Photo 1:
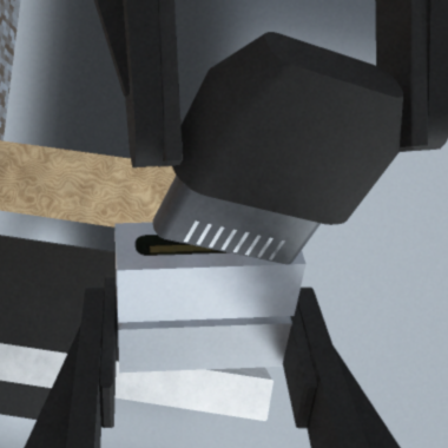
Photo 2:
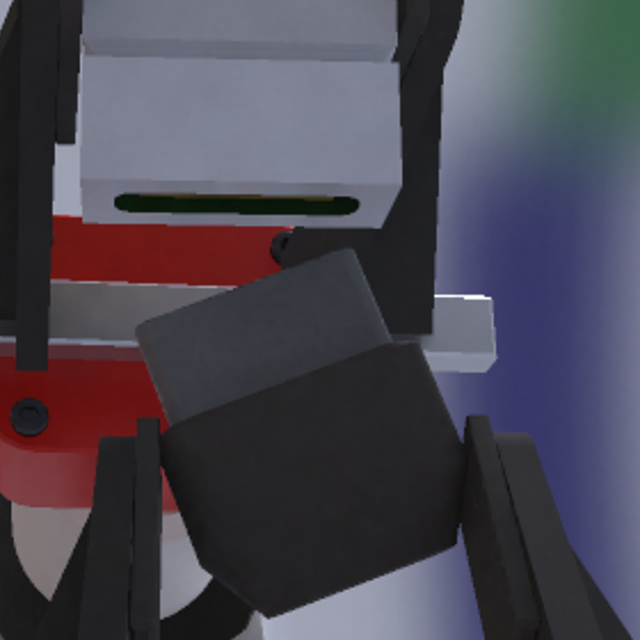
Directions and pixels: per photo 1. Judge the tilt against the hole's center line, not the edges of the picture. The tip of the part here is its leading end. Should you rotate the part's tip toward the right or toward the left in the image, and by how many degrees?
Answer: Toward the right, 21°
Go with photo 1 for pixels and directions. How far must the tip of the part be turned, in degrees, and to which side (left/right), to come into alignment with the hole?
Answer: 21 degrees, right
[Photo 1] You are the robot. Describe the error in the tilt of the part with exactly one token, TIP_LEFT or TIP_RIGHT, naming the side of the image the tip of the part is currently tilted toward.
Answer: TIP_LEFT
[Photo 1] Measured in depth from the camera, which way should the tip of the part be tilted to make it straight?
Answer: Away from the camera
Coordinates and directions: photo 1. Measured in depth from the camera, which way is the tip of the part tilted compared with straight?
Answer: Toward the camera
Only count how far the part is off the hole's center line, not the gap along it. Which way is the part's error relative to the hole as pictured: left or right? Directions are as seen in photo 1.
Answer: Right
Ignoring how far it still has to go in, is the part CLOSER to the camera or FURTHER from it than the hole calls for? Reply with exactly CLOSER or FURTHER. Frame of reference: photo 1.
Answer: CLOSER
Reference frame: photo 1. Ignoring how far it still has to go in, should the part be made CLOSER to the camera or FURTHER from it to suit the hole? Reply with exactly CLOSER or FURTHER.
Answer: FURTHER
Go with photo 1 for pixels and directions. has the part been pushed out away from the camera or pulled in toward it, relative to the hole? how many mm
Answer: pulled in toward the camera, 5.5 mm
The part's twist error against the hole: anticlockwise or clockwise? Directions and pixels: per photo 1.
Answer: The twist error is anticlockwise.
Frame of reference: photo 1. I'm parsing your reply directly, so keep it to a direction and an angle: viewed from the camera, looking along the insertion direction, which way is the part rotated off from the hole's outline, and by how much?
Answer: counterclockwise 3°
